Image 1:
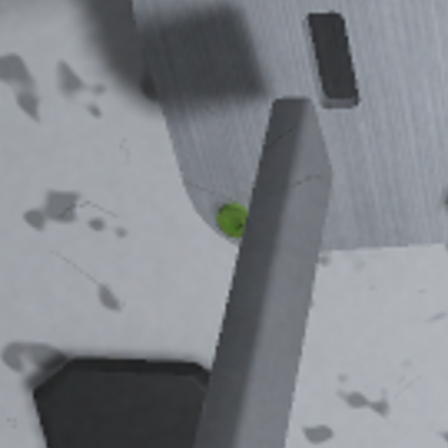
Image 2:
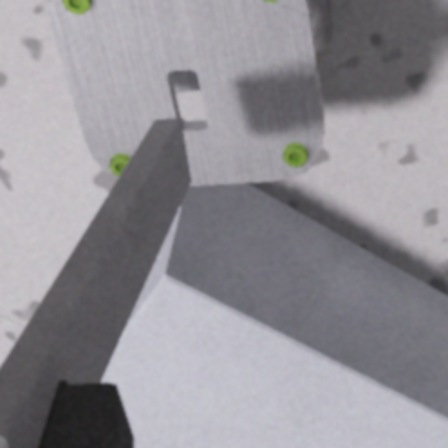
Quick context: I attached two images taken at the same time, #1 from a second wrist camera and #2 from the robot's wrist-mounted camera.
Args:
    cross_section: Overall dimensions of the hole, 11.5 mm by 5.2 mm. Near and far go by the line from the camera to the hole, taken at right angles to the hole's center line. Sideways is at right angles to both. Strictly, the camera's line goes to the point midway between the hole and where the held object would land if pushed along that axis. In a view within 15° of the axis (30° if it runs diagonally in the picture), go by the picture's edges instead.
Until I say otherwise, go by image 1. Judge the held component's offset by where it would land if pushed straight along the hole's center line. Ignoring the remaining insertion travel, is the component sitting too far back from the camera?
Yes.
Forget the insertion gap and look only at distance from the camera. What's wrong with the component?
Too far from the camera.
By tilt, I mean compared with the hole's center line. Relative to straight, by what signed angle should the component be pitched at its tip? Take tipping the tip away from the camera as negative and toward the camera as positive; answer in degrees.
-12°
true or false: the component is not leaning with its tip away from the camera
true
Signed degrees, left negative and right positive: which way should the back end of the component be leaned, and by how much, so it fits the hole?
-7°
